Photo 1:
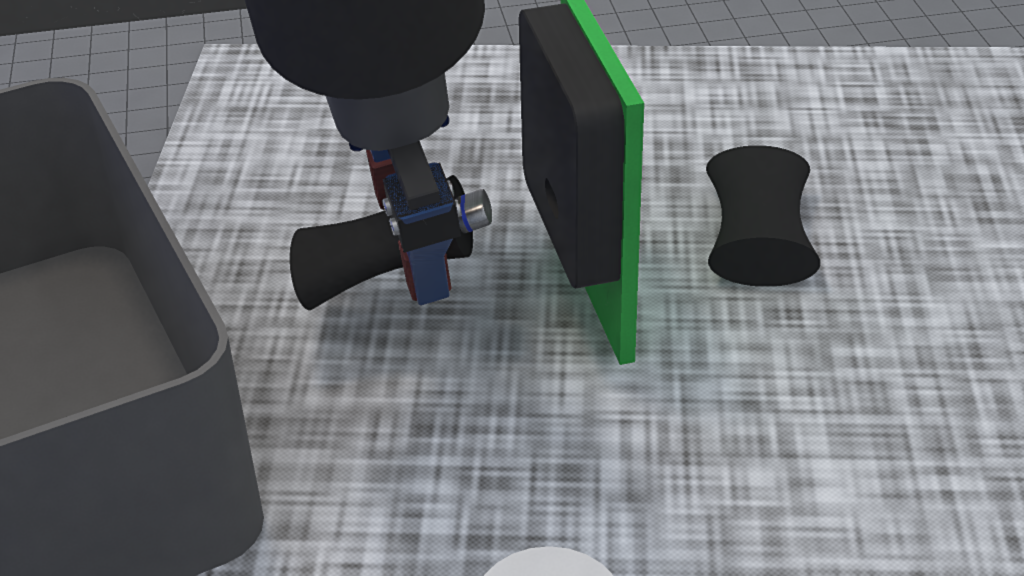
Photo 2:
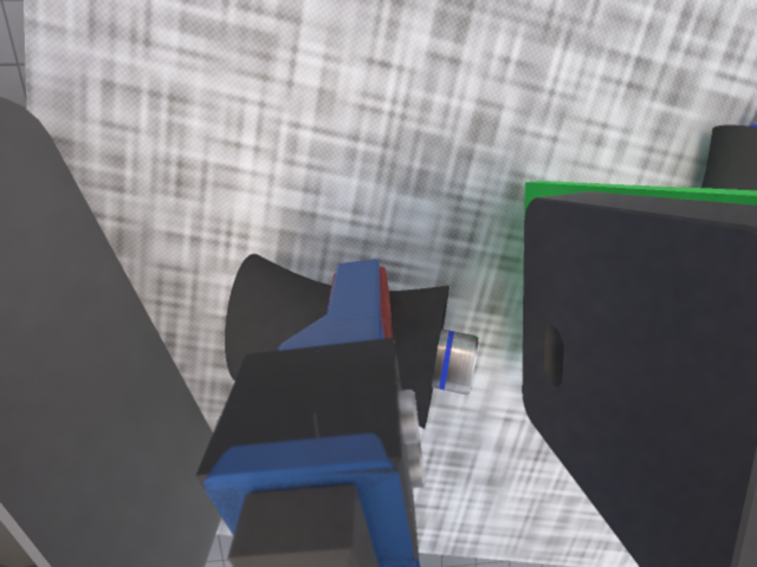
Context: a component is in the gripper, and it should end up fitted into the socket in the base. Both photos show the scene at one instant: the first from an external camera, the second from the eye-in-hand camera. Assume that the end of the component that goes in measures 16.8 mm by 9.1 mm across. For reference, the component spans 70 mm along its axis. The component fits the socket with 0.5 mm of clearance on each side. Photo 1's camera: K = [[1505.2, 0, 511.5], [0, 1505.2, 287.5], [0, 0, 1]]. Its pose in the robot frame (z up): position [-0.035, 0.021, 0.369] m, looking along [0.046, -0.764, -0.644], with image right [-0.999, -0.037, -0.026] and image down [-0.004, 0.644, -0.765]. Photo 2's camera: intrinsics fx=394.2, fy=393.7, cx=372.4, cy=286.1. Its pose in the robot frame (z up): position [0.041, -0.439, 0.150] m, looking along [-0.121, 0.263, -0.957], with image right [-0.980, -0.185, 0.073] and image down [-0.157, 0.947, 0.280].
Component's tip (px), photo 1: [487, 206]
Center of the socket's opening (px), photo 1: [551, 198]
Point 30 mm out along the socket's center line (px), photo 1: [467, 212]
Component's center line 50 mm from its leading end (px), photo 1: [355, 251]
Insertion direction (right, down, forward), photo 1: [0.97, -0.18, 0.17]
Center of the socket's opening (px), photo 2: [553, 356]
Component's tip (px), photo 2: [473, 365]
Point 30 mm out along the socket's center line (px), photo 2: [447, 369]
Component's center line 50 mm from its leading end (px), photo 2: [305, 330]
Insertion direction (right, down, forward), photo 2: [0.99, -0.11, 0.04]
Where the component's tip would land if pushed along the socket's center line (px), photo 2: [555, 355]
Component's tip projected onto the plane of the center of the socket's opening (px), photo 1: [551, 195]

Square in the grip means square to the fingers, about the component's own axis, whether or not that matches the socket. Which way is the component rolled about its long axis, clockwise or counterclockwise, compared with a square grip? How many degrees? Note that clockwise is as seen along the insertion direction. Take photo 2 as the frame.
Counterclockwise, 25 degrees

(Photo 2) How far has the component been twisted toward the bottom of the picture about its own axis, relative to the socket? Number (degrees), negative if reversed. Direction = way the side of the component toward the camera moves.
-8

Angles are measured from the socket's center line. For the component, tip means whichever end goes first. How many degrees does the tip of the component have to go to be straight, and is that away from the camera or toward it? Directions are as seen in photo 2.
12°, away from the camera

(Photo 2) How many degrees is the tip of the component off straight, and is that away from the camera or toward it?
12°, toward the camera

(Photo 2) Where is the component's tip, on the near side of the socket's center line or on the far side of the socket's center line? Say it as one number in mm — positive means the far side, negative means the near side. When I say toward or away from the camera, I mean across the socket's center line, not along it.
-1.1

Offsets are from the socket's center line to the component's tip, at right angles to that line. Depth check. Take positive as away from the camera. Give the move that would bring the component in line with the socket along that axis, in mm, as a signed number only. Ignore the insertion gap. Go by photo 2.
+1.1

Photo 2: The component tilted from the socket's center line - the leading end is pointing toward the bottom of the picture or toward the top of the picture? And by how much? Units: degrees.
Down, 19 degrees

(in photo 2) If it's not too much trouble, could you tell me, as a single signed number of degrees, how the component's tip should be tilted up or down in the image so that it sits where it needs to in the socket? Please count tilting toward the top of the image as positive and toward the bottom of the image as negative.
+19°

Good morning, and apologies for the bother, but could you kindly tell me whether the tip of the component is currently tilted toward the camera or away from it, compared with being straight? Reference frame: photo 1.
Toward

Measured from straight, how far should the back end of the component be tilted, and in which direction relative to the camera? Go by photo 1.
21°, toward the camera

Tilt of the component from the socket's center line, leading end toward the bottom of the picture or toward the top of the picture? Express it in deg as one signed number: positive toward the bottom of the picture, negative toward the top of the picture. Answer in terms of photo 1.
-9

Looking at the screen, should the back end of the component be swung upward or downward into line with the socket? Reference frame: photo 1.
upward
